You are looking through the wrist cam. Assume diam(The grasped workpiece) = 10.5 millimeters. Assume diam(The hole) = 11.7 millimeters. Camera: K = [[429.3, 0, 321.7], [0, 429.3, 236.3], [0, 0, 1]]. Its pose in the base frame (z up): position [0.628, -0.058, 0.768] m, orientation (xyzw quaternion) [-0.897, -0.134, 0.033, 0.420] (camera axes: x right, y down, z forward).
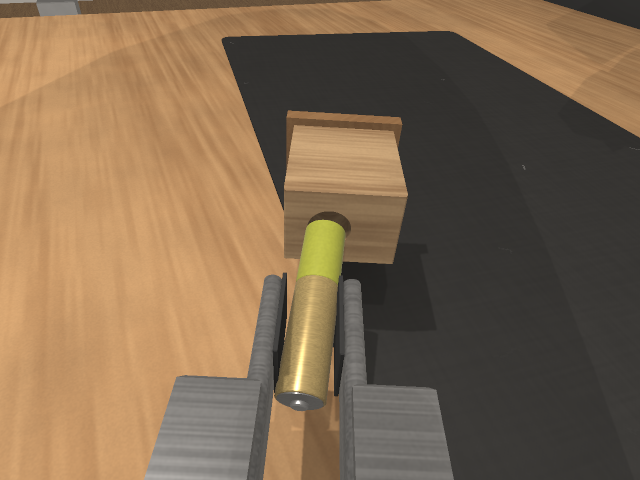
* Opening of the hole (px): (329, 228)
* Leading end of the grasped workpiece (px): (325, 231)
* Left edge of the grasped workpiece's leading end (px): (306, 230)
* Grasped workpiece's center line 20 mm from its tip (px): (315, 297)
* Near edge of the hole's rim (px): (329, 211)
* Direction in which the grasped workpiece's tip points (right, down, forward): [0.12, -0.77, 0.62]
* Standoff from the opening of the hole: 1.2 mm
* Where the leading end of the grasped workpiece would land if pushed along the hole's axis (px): (325, 229)

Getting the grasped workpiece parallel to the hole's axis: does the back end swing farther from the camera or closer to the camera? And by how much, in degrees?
11° closer

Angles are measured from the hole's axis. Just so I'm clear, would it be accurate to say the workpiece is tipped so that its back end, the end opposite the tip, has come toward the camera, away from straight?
No

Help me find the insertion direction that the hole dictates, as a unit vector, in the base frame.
[-0.25, 0.97, 0.00]

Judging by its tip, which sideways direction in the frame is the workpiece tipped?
Right

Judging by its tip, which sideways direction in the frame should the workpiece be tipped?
Left

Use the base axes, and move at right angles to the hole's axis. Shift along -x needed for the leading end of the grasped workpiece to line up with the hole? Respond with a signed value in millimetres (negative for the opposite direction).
-0.8

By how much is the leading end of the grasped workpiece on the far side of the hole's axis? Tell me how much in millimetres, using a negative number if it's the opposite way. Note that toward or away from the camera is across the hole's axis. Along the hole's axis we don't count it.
0.1

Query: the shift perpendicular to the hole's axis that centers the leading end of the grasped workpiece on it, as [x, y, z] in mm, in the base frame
[0.8, 0.2, 0.1]
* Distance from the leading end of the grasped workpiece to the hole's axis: 0.9 mm
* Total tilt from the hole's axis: 12°
